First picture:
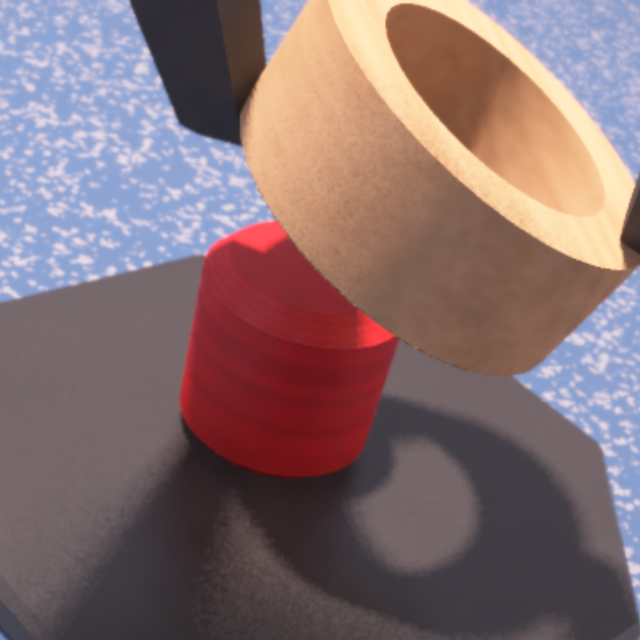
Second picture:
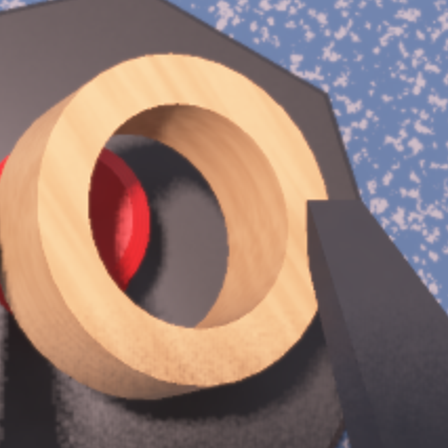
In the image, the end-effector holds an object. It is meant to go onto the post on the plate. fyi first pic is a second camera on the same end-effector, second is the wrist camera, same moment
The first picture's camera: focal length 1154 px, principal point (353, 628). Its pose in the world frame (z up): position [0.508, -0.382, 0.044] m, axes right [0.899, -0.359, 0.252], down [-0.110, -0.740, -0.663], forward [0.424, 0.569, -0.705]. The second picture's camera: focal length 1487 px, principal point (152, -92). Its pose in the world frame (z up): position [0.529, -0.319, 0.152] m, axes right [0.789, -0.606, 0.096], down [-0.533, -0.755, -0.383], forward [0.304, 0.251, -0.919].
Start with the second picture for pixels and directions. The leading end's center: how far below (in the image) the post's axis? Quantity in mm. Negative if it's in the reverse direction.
3
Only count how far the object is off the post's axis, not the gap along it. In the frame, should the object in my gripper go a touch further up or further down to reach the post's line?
up
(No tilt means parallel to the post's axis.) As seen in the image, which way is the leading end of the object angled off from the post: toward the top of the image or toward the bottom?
bottom
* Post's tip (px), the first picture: (312, 266)
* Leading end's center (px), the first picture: (404, 227)
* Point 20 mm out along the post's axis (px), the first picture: (371, 35)
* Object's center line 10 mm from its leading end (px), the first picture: (482, 130)
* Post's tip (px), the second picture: (63, 218)
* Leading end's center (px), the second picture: (136, 237)
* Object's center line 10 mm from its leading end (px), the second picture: (181, 217)
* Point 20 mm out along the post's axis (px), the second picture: (72, 177)
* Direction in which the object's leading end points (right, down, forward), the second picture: [-0.44, 0.37, 0.82]
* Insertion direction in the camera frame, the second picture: [-0.10, 0.38, 0.92]
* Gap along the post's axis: 8 mm
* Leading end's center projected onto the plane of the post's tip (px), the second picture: (129, 251)
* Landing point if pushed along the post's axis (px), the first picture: (377, 313)
